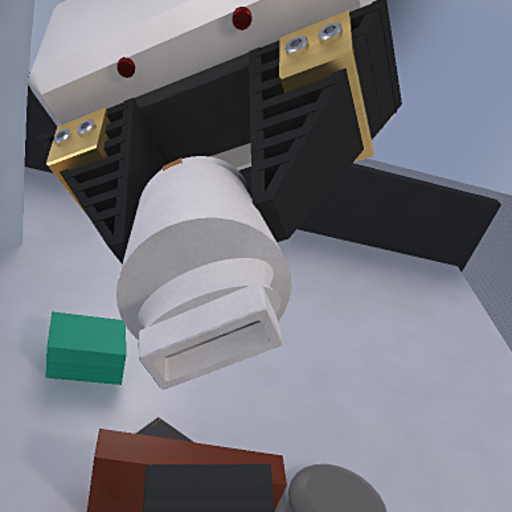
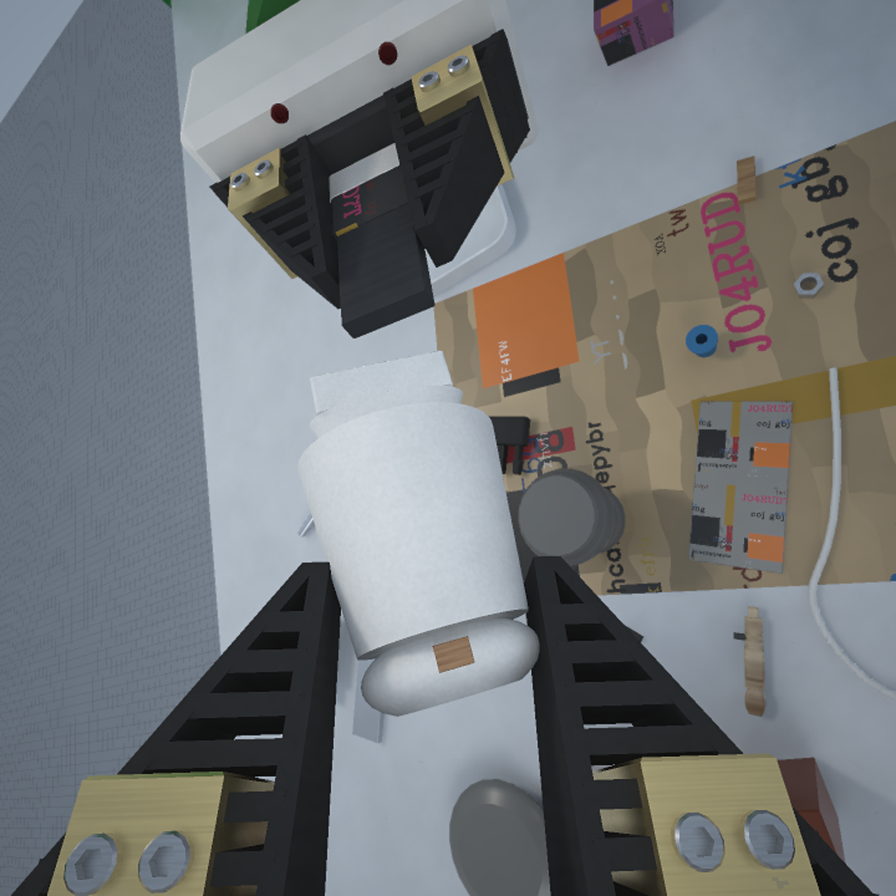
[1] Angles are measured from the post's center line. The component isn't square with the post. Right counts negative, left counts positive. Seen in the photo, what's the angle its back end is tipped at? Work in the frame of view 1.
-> 4°

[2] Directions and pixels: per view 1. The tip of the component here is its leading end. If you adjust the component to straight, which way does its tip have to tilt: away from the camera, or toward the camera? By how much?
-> Away from the camera, 7 degrees

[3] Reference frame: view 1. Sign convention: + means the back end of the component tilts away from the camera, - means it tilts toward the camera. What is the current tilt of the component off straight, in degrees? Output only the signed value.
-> +7

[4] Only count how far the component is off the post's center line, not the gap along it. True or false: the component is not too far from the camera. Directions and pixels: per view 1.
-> True

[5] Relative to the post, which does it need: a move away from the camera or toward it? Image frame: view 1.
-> away

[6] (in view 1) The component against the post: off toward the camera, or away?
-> toward the camera
